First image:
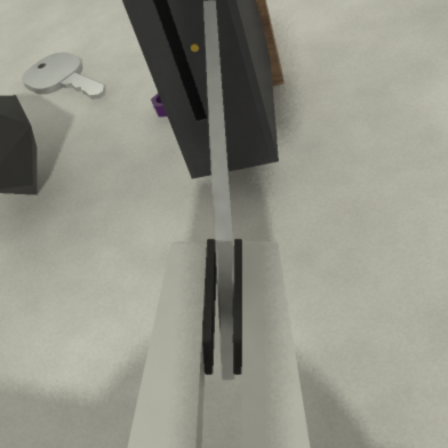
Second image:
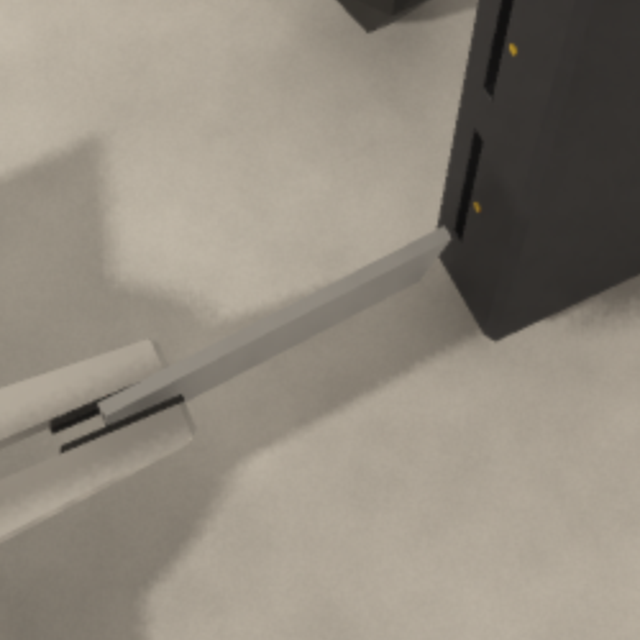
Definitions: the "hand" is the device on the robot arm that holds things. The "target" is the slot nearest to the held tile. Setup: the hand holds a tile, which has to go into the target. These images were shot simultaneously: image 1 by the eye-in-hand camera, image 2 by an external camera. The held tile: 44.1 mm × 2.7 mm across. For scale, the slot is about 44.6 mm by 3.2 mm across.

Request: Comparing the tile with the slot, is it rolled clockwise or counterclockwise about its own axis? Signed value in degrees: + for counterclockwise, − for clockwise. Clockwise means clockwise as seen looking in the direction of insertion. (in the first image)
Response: -13.7

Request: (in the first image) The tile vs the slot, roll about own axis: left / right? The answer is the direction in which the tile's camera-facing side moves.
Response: Right

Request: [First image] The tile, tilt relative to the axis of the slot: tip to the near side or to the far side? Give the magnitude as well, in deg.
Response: Near side, 2.6°

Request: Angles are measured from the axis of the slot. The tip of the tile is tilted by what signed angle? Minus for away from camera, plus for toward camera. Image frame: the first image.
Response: +2.6°

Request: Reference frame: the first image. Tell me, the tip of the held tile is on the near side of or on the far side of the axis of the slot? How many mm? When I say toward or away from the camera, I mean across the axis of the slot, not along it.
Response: Far side, 0.5 mm

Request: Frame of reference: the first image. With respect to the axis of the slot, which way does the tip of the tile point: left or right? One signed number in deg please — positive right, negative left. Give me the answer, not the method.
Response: -2.7

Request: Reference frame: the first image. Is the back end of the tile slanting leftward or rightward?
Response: It slants rightward.

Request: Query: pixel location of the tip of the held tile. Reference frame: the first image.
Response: (212,82)

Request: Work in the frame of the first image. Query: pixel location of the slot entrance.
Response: (177,51)

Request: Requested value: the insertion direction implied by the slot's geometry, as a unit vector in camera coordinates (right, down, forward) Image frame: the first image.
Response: [-0.02, -0.75, 0.66]

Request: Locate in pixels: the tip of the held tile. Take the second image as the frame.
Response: (431,254)

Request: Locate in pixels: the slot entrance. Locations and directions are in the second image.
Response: (467,188)

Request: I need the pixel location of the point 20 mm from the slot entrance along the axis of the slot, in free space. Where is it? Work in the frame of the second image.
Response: (378,228)

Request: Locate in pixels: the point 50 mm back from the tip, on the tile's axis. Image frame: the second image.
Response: (207,370)

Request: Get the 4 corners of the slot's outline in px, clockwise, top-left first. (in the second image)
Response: (474,127), (482,141), (460,242), (453,230)

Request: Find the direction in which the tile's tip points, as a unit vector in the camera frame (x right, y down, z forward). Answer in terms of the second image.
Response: [0.88, -0.45, 0.16]

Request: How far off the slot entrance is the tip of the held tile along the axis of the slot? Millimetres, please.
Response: 12.3 mm

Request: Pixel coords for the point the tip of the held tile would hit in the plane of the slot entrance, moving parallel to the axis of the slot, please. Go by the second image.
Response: (486,230)

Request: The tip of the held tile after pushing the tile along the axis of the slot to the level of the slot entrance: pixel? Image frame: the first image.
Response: (212,55)

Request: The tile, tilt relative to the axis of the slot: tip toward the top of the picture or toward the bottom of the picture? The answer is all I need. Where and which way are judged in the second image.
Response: Up

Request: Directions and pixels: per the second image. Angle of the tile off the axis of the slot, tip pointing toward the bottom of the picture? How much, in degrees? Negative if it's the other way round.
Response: -2.8
